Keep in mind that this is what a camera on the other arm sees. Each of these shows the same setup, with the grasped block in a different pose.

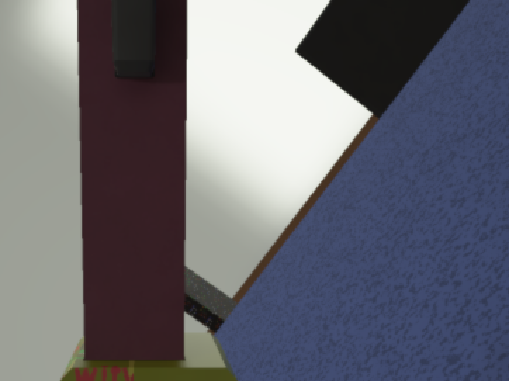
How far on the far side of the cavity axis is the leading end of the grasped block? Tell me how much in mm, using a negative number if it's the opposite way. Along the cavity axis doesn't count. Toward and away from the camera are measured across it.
0.0

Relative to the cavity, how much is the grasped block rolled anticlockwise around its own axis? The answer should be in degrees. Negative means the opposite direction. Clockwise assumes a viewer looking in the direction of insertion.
0

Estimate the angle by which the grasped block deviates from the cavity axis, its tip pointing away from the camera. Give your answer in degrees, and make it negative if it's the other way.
0
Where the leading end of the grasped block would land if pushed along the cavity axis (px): (135, 349)

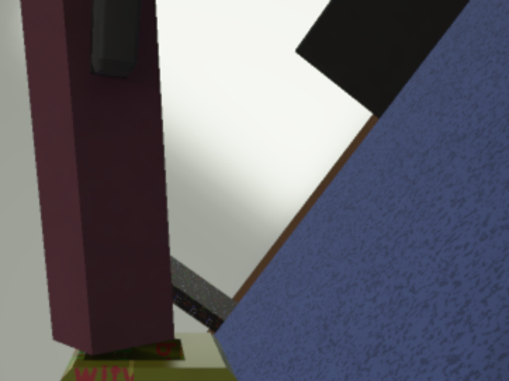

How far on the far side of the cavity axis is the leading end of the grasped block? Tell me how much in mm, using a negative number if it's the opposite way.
3.9

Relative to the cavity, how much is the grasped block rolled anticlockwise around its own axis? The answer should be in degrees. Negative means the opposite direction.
32

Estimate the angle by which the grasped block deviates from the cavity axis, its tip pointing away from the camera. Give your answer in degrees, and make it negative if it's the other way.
0
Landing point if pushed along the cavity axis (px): (112, 345)

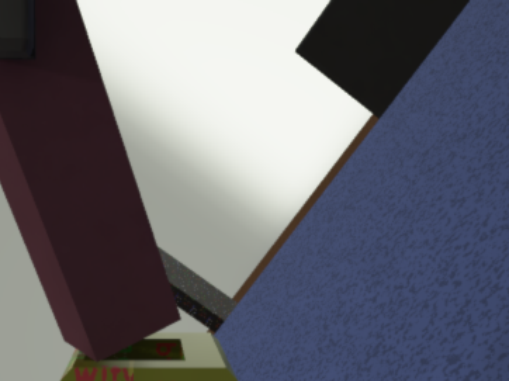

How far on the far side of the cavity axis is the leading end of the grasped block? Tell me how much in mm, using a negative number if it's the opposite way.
-0.1

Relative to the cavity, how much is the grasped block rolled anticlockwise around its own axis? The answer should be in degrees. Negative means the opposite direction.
26

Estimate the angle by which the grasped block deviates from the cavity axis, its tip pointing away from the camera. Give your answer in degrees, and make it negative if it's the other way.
10
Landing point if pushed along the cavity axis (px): (120, 349)

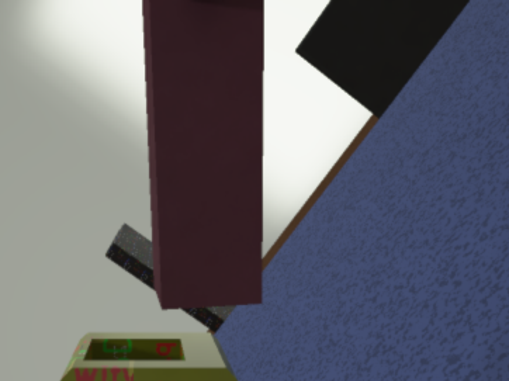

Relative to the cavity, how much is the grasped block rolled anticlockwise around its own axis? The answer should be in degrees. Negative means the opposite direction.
4

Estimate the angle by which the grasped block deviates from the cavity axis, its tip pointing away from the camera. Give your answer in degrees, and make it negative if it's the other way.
6
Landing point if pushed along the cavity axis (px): (203, 349)

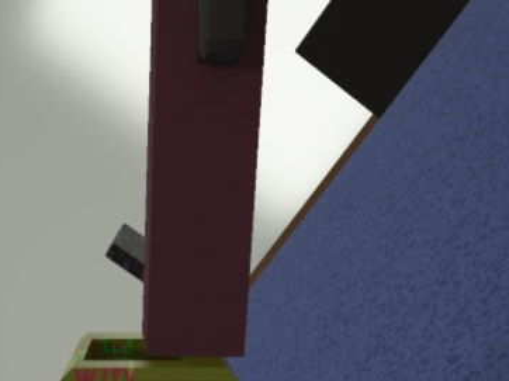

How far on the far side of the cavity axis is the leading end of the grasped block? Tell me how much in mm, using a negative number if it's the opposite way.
1.6

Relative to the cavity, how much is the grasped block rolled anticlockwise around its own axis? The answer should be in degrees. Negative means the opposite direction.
3

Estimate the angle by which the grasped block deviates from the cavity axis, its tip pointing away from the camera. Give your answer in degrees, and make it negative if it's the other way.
2
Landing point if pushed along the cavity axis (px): (189, 347)

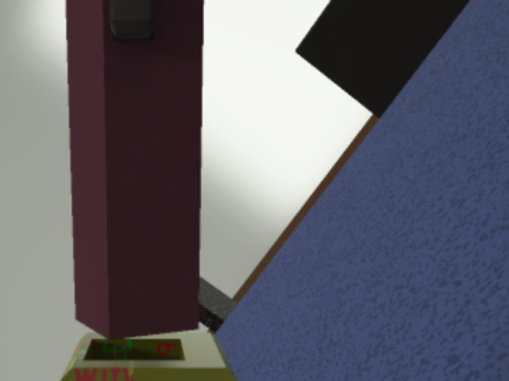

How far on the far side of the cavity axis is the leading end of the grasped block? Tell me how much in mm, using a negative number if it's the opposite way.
0.0

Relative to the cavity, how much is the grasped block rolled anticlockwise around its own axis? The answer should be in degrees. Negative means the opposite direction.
25

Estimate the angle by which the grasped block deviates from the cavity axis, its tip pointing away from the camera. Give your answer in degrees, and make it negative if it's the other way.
2
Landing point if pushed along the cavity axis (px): (135, 349)
